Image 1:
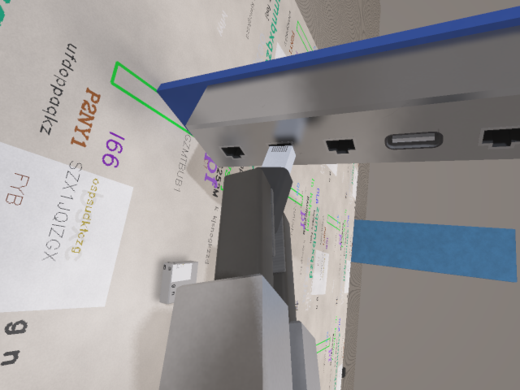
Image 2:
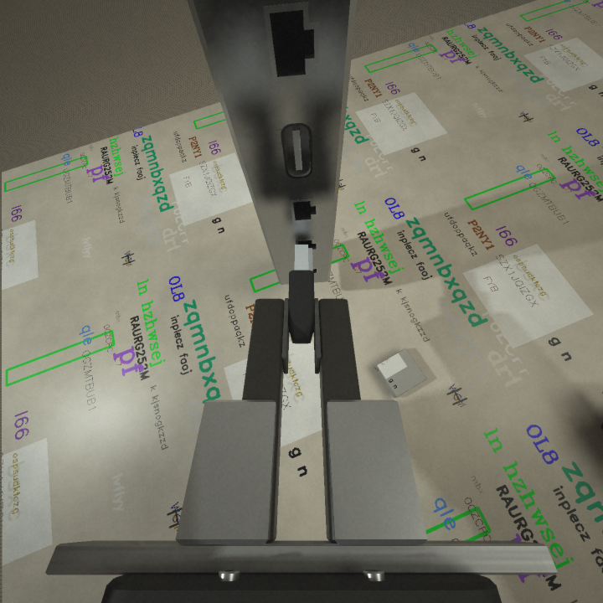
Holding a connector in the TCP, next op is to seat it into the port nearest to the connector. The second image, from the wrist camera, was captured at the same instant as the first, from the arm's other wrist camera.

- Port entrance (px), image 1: (281, 148)
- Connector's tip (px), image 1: (282, 150)
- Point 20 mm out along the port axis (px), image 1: (270, 181)
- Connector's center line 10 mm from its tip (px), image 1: (277, 166)
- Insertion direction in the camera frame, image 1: [0.29, -0.83, 0.48]
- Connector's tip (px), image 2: (301, 250)
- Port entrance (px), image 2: (305, 246)
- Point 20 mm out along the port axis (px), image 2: (307, 282)
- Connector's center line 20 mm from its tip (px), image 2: (301, 286)
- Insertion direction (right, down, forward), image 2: [-0.04, -0.94, 0.34]
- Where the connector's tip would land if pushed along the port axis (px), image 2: (301, 244)
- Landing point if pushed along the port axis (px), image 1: (284, 145)
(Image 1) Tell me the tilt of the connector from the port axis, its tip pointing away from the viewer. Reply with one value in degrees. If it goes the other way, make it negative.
2
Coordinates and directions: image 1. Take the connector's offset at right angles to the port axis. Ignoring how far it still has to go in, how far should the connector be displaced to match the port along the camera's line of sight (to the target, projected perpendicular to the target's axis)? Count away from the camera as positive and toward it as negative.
+3 mm
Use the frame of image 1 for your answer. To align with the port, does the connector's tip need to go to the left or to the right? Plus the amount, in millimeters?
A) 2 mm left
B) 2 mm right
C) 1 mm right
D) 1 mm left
D
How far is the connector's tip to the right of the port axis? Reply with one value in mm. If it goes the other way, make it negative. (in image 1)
1
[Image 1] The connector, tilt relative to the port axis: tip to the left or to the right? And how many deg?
1° right
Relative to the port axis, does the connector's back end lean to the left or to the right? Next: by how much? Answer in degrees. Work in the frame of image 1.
1° left
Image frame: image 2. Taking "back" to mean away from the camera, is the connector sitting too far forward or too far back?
too far forward
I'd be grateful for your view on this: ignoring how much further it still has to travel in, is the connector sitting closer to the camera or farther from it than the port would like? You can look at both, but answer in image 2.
closer
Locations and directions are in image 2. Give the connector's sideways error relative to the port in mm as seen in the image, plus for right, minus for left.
-2 mm
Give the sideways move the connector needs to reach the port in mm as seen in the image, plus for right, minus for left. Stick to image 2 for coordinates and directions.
+2 mm
